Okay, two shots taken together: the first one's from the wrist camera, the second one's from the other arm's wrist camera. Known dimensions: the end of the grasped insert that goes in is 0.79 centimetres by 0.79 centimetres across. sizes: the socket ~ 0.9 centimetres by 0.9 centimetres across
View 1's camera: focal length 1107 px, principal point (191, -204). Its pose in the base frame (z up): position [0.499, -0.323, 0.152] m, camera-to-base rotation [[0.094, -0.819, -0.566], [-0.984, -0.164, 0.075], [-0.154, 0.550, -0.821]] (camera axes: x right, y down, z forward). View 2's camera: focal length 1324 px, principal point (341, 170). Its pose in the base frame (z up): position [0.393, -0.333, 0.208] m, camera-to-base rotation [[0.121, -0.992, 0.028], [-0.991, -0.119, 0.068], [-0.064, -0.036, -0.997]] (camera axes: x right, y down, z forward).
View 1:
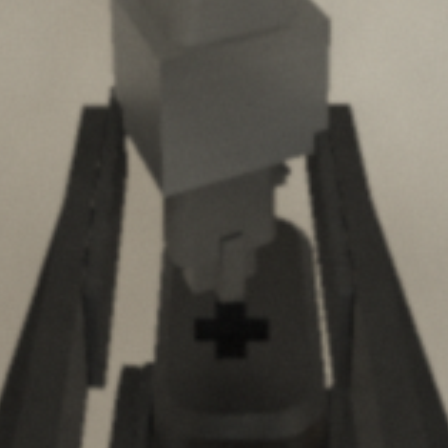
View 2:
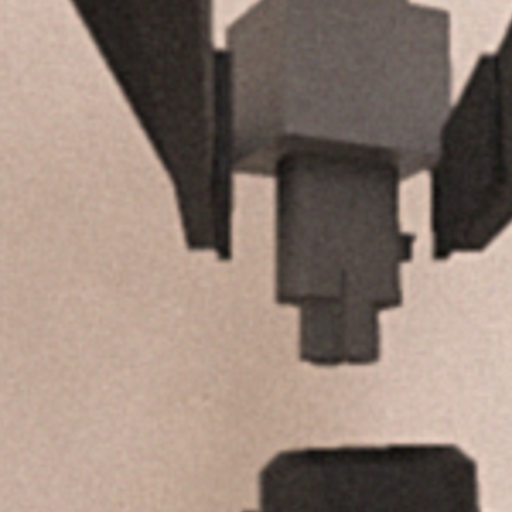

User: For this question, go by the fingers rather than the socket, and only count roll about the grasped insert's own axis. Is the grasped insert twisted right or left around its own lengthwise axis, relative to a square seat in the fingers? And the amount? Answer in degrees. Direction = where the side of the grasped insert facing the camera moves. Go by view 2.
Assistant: right, 23°
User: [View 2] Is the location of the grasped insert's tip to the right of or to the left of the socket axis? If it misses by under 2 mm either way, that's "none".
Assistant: none
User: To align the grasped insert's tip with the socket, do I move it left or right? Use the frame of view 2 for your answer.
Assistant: right
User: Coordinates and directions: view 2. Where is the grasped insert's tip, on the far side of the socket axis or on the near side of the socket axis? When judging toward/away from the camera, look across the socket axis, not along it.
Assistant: near side
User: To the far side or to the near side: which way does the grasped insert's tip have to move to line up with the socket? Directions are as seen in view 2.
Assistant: far side
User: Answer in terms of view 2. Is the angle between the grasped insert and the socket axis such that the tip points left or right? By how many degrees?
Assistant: left, 2°
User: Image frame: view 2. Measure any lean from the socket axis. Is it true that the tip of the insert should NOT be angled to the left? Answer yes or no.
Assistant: yes
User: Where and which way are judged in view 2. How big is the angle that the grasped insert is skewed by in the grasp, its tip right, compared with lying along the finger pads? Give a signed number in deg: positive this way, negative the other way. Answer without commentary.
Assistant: 0
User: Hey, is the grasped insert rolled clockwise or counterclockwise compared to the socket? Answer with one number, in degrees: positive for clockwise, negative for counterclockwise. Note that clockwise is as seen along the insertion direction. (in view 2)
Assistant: -24
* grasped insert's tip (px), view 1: (219, 277)
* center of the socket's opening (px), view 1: (230, 328)
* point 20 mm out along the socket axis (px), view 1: (225, 193)
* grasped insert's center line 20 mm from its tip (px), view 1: (218, 135)
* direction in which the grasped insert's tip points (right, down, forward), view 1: [0.02, 0.94, 0.34]
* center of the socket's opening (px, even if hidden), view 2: (352, 455)
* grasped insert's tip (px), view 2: (339, 361)
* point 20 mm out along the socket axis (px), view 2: (344, 257)
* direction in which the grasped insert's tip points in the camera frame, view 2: [0.01, 0.96, -0.27]
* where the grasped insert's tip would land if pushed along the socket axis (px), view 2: (343, 454)
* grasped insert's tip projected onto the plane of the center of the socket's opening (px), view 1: (222, 337)
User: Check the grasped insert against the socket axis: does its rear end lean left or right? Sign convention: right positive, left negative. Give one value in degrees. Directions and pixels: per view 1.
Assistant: 1
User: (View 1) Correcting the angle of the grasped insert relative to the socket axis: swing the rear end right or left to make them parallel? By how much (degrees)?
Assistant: left, 1°
